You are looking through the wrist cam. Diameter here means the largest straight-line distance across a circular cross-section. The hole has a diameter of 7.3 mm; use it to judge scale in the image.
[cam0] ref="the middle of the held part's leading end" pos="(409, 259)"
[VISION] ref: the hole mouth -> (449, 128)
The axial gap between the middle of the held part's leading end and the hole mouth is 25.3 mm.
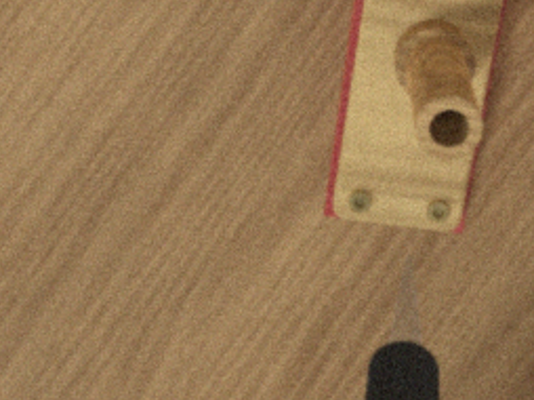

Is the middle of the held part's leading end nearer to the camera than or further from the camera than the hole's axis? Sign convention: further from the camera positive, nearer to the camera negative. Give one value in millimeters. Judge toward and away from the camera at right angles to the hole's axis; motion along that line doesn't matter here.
10
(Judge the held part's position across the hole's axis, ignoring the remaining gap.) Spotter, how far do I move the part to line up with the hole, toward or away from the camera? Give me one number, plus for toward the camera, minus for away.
+10 mm
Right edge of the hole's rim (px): (469, 125)
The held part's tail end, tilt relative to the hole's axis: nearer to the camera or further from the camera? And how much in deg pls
1° nearer
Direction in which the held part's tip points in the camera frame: [0.08, -0.29, 0.95]
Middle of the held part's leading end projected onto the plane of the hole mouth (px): (400, 188)
